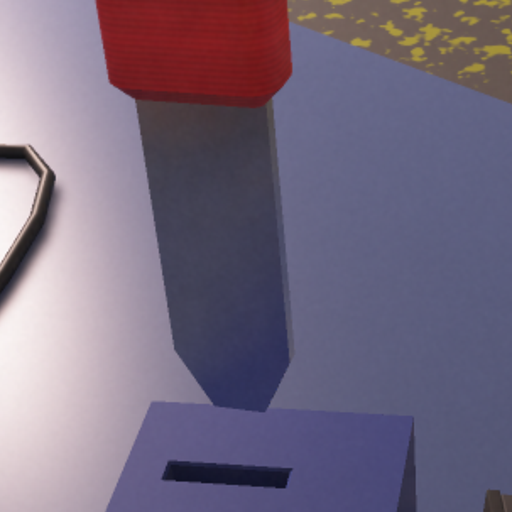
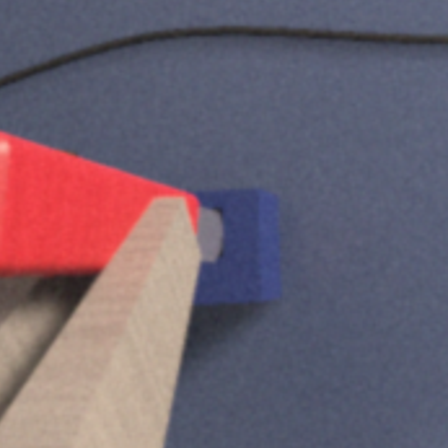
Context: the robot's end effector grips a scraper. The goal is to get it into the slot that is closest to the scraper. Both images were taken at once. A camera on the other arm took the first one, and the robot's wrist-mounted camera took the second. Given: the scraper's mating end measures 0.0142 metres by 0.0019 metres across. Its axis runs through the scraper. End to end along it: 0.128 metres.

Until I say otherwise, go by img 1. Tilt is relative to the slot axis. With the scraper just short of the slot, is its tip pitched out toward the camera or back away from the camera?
Out toward the camera

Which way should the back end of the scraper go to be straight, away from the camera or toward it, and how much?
Toward the camera, 3 degrees.

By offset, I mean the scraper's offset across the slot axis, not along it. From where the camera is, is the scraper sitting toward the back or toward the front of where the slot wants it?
back

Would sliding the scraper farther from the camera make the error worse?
Yes

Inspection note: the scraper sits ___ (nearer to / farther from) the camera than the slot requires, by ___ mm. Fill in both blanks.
Farther from, 2.5 mm

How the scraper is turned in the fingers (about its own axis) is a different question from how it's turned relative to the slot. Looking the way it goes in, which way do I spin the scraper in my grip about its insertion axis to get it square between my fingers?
Counterclockwise

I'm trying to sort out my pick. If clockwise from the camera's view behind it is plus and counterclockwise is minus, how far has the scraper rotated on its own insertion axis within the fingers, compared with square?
6°

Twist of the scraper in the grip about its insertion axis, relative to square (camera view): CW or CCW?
CW

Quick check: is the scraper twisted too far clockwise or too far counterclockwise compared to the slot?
clockwise

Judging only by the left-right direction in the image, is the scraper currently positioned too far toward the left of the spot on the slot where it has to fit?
No

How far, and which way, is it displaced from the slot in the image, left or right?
2.9 mm right
